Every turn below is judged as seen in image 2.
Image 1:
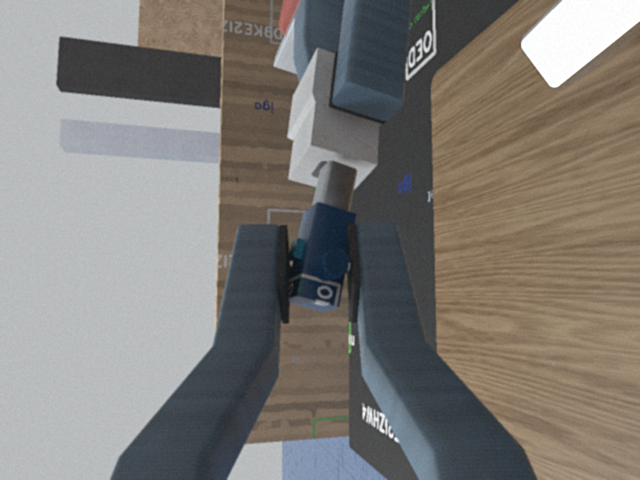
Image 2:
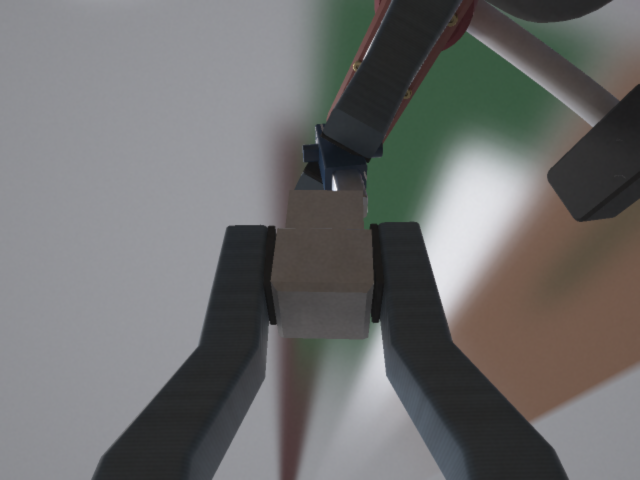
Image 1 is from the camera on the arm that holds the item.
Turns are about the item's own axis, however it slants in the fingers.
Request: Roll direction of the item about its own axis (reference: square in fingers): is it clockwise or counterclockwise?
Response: counterclockwise
